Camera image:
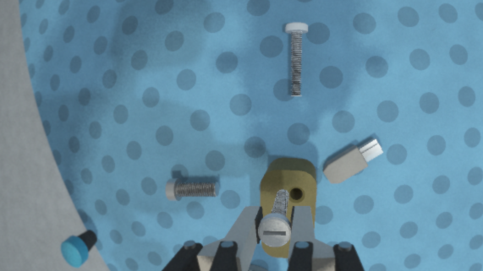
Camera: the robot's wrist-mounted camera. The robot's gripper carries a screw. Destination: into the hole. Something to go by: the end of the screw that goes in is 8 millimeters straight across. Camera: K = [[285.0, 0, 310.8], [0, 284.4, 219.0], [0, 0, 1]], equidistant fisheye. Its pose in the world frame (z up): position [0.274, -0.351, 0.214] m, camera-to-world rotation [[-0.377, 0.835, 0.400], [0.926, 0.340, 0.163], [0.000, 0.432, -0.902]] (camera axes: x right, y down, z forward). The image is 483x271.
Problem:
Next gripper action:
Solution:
Swing the screw's rear end 2° to the far side, pivoting on its leading end. Move the screw 8 mm right and 3 mm to the far side. Then guide it straight in.
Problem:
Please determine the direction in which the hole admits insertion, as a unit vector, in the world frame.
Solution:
[0.00, 0.00, -1.00]
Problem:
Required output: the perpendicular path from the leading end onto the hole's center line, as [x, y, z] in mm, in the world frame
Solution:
[1.4, 8.7, 0.0]
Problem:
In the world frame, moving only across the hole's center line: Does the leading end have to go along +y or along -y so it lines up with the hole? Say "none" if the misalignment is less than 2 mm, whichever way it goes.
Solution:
+y
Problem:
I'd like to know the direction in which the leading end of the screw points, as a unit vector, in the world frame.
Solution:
[0.04, 0.00, -1.00]
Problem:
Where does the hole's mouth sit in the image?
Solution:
[296, 194]
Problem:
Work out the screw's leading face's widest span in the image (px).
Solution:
12
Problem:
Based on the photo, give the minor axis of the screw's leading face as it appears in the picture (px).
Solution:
12
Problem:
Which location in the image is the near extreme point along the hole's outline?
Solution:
[297, 188]
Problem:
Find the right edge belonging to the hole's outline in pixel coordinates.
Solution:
[302, 196]
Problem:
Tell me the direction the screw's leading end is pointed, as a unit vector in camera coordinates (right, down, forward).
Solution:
[-0.02, -0.40, 0.92]
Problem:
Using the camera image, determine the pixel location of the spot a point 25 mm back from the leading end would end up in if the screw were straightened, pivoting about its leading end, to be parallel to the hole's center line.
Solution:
[278, 211]
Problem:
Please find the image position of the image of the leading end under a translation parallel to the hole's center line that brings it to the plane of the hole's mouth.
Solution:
[284, 188]
